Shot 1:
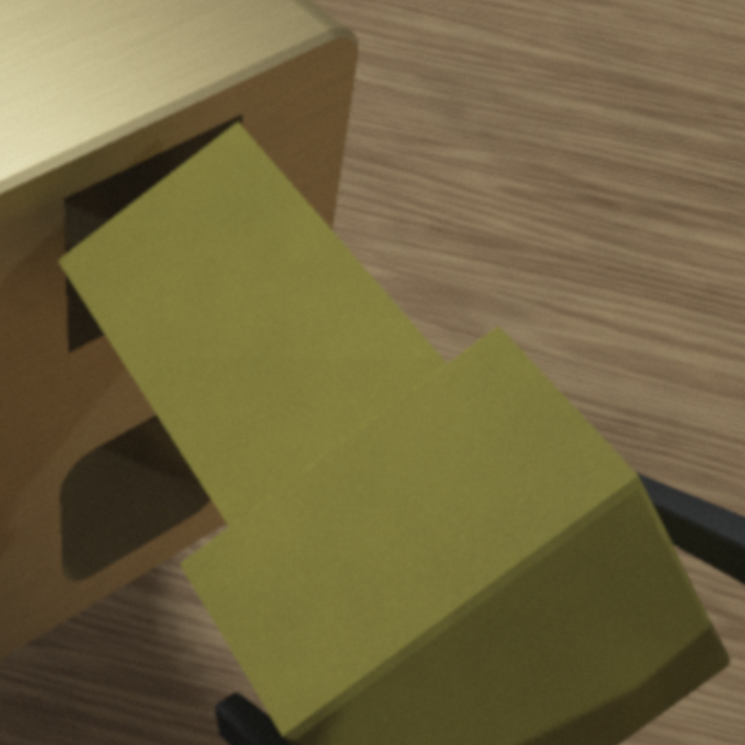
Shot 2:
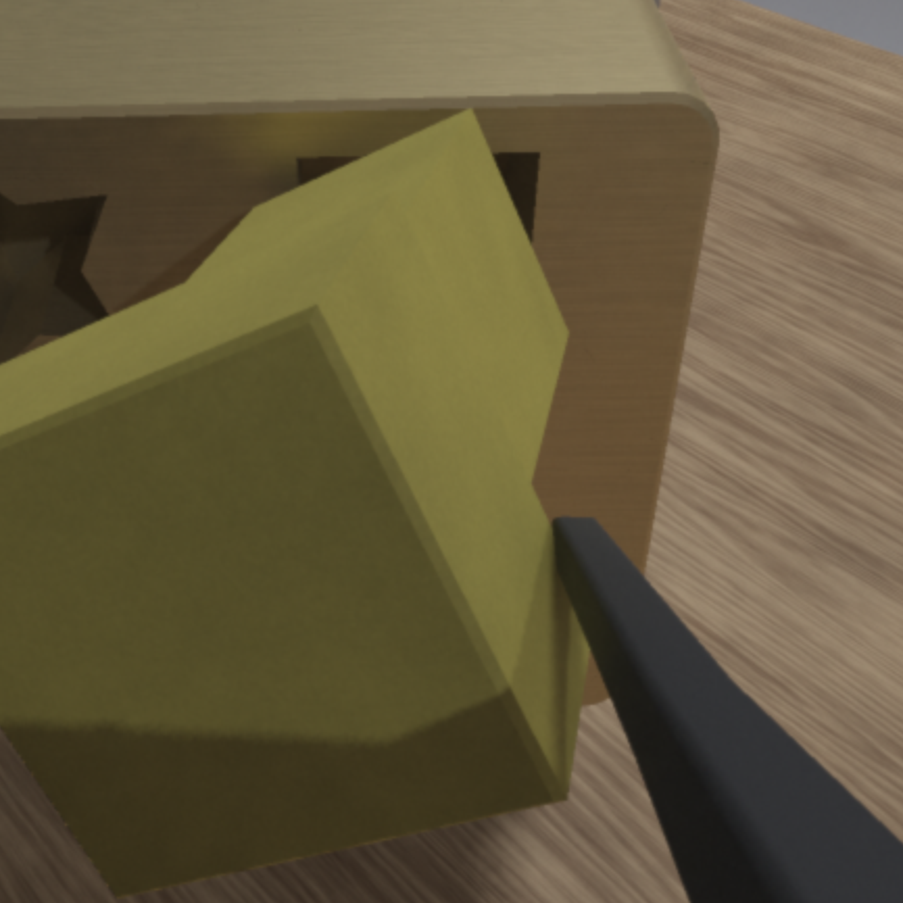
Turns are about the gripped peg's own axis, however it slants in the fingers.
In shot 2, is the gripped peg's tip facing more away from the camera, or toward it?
away
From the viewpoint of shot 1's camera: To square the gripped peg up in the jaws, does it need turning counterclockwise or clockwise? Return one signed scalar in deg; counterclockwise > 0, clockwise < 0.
-28
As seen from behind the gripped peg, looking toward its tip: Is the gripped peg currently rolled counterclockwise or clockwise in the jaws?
counterclockwise
